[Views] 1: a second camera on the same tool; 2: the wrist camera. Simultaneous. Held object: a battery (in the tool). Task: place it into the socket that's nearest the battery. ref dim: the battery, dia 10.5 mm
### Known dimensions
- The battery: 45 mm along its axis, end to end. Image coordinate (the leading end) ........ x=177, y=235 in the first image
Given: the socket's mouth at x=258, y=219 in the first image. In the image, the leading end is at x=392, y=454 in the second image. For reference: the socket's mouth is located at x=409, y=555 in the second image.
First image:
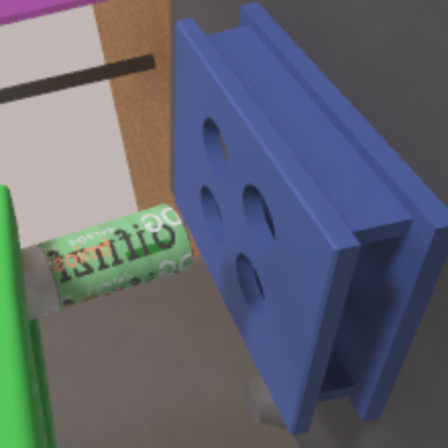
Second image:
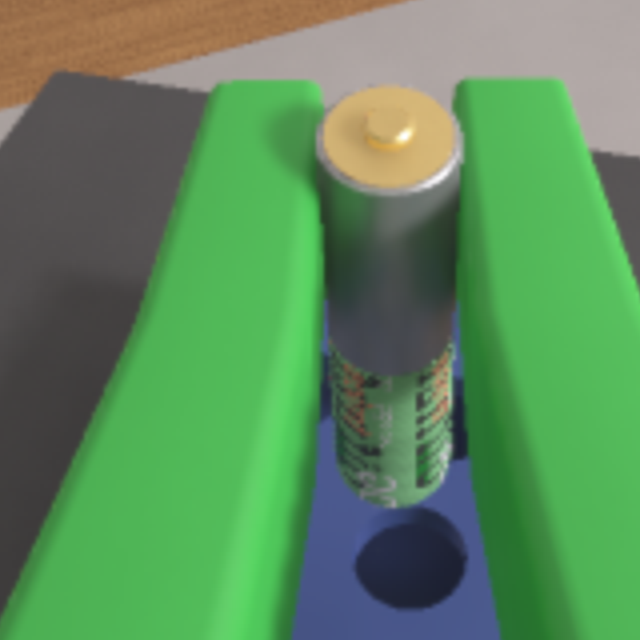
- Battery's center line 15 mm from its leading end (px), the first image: x=86, y=264
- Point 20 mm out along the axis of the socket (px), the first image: x=127, y=247
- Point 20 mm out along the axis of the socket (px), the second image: x=409, y=415
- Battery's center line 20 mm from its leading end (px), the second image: x=390, y=328
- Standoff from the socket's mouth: 11.7 mm
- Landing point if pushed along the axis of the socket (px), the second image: x=393, y=533
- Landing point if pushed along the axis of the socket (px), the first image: x=251, y=219
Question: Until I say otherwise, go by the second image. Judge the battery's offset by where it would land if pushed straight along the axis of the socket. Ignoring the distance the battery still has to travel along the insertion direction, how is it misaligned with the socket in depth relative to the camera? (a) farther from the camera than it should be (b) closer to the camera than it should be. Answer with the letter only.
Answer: a
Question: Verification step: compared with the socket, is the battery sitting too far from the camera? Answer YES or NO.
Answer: YES
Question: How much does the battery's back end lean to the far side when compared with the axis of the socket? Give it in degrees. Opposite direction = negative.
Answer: -9
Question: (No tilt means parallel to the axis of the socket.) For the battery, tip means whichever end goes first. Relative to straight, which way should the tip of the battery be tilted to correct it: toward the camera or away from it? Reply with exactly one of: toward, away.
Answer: toward
